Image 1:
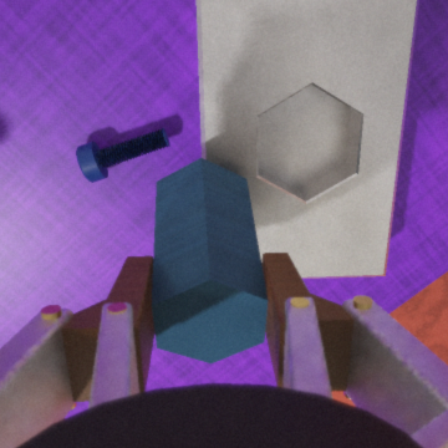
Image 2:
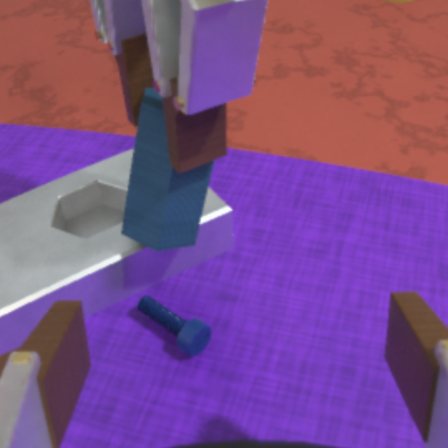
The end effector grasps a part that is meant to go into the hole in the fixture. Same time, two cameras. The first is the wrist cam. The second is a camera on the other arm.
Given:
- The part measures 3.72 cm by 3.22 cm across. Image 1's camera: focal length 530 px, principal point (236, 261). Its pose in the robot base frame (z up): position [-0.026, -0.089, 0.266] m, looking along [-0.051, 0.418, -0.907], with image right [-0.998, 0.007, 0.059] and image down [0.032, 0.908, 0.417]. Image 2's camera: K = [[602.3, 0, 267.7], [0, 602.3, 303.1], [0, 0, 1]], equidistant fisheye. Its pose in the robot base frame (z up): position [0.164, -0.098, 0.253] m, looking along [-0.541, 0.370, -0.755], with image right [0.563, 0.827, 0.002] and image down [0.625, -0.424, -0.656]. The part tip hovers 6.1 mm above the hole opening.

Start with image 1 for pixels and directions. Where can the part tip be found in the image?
(202, 201)
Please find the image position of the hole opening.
(309, 146)
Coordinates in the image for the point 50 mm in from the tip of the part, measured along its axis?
(209, 301)
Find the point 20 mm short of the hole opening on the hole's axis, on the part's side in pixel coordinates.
(320, 159)
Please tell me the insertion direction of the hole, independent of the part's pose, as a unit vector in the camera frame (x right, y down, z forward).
[-0.06, -0.42, 0.91]
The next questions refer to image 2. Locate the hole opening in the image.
(91, 207)
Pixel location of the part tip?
(159, 228)
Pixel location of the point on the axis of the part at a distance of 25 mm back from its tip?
(168, 178)
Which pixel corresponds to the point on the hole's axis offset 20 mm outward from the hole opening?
(83, 174)
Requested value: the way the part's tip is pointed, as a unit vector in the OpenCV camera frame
[-0.25, 0.77, 0.58]
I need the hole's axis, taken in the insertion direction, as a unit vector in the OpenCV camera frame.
[0.00, 0.66, 0.75]
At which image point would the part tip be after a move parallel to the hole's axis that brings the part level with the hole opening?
(161, 238)
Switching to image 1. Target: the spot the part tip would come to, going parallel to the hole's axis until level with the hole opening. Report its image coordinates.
(202, 196)
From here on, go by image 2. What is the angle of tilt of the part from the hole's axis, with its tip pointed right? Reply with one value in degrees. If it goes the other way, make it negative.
-17
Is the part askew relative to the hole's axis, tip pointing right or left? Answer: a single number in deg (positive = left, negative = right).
17
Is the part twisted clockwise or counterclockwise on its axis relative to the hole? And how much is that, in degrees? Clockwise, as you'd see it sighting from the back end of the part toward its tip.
0 deg
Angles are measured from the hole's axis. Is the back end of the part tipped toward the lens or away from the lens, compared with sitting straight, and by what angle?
Away from the lens, 7°
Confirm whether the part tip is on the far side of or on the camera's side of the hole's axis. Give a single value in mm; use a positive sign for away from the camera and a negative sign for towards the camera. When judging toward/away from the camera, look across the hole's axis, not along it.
-33.1
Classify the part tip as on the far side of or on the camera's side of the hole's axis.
Camera's side
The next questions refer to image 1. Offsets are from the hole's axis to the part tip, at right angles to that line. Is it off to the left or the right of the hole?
left
